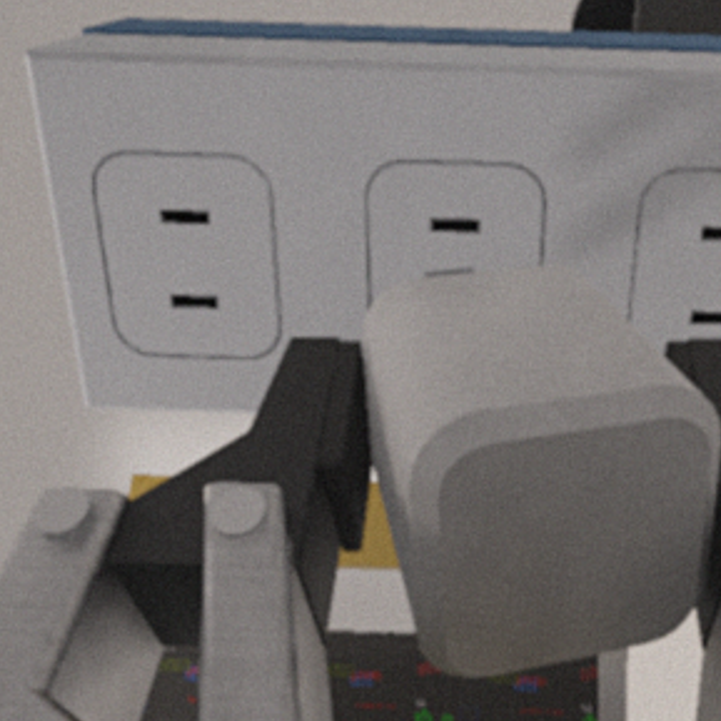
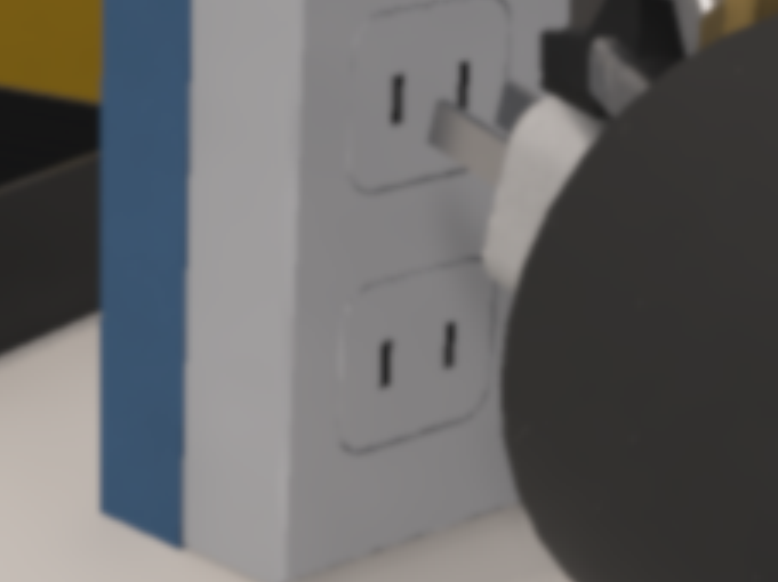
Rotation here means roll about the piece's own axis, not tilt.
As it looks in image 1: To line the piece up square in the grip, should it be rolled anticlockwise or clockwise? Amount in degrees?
0°
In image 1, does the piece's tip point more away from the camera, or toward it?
Away
